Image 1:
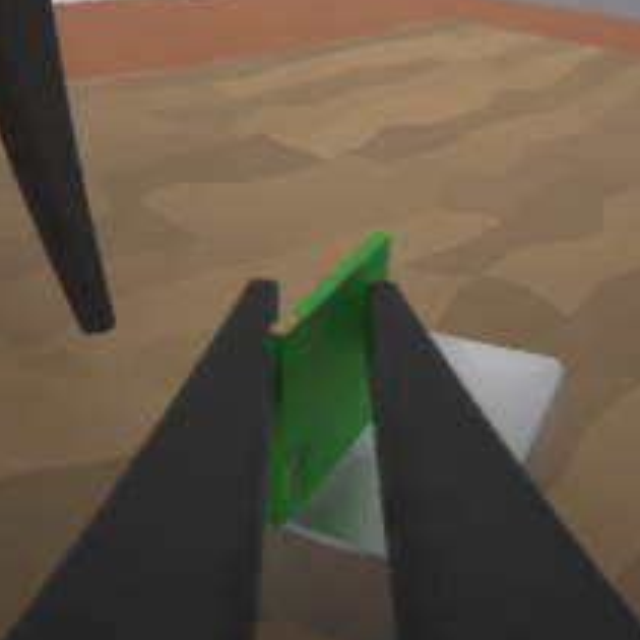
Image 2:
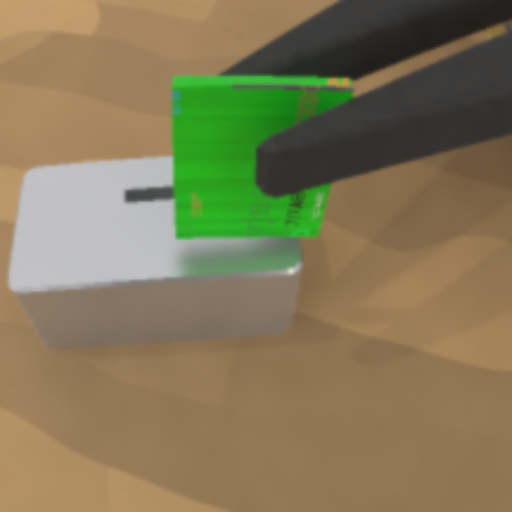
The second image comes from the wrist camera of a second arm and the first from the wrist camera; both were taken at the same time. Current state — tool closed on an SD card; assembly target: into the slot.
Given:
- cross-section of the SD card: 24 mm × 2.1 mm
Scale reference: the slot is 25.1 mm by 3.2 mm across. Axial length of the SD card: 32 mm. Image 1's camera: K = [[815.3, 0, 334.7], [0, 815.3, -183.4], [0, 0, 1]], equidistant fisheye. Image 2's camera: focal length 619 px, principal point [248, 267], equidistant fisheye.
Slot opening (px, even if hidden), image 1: [437, 470]
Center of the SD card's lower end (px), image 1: [323, 468]
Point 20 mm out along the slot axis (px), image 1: [451, 358]
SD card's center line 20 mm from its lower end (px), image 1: [330, 359]
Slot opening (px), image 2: [192, 191]
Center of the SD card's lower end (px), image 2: [246, 233]
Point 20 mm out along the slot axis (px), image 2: [187, 110]
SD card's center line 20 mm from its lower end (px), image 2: [256, 146]
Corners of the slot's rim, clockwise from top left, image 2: [124, 189], [260, 180], [262, 193], [124, 203]
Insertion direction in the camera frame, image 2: [-0.02, 0.55, 0.84]
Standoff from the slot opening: 2.5 mm
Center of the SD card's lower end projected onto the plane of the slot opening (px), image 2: [246, 242]
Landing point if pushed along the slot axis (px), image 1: [322, 481]
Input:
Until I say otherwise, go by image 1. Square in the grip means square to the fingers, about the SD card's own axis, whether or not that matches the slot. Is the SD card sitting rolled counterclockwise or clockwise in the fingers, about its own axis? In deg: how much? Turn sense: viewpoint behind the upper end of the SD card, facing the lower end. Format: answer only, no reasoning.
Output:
30 degrees clockwise
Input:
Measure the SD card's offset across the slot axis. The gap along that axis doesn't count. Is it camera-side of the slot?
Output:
Yes.
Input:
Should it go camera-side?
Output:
No.
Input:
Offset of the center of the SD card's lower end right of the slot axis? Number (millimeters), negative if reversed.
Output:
-14.5
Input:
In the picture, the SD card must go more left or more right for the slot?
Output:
More right
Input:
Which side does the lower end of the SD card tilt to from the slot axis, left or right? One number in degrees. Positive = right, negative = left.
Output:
-1
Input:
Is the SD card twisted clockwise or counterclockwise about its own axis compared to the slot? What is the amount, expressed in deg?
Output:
1 degree clockwise
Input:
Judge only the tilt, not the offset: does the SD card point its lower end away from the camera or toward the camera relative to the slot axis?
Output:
Away
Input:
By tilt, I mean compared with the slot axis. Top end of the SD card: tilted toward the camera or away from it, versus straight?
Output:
Toward
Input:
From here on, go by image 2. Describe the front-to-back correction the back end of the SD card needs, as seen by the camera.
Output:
Leaning toward the camera
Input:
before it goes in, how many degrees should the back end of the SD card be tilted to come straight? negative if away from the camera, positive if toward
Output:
+2°
